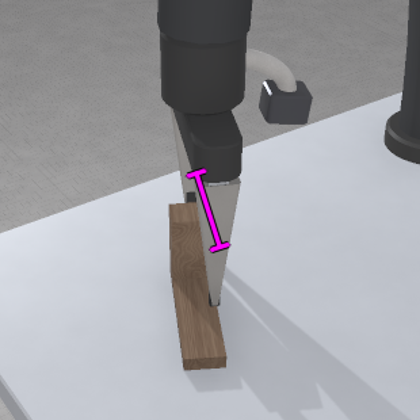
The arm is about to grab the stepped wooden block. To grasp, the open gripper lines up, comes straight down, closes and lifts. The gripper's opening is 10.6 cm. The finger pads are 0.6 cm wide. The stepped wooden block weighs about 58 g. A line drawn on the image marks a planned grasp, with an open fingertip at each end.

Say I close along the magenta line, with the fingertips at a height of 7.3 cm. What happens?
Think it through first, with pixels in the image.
Open fingertips: [196, 173] and [219, 247]
Way in: clear.
Between the pads: nothing. They close 0.3 cm short of it.
Answer: The fingers miss it, and close on air.
